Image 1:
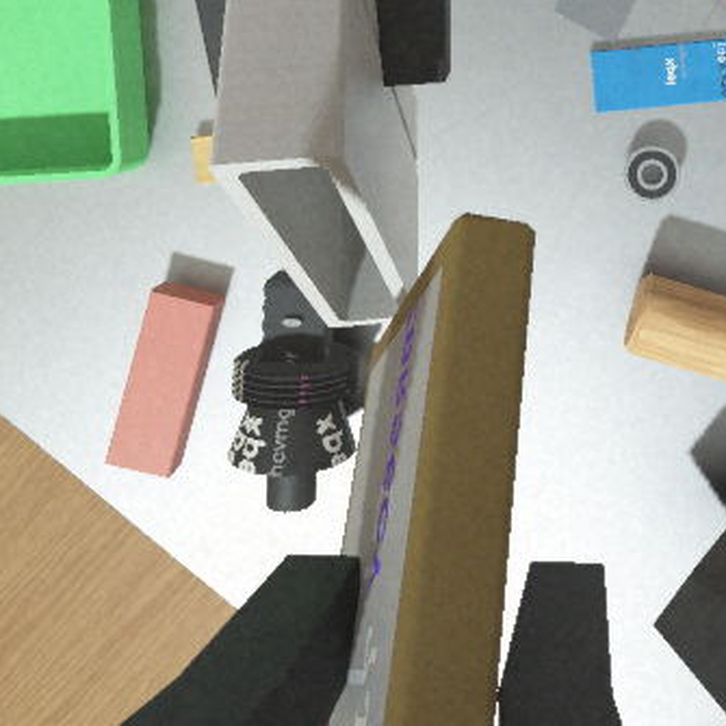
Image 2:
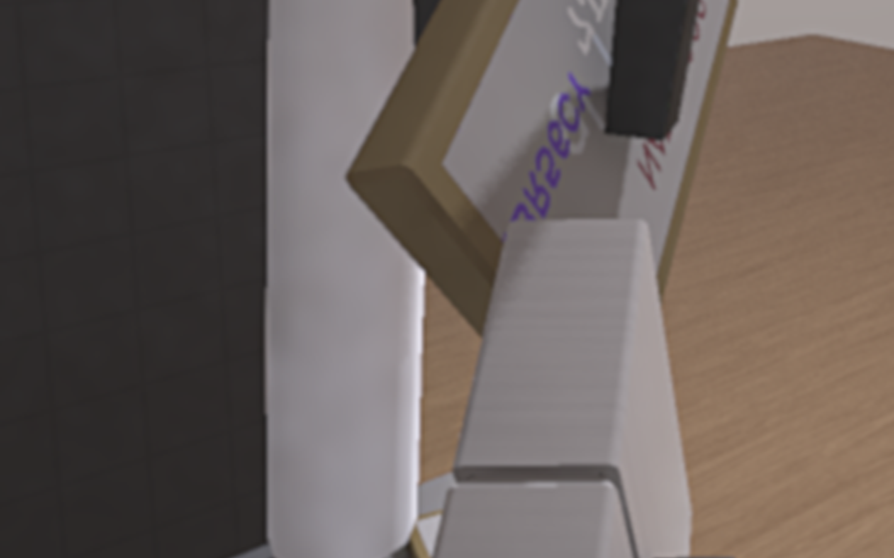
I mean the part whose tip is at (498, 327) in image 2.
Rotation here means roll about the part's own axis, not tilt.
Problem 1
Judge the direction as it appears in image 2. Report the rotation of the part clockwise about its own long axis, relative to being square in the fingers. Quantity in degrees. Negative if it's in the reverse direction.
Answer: -22
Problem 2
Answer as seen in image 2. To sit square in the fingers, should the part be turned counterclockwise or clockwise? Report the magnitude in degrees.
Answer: Clockwise, 22 degrees
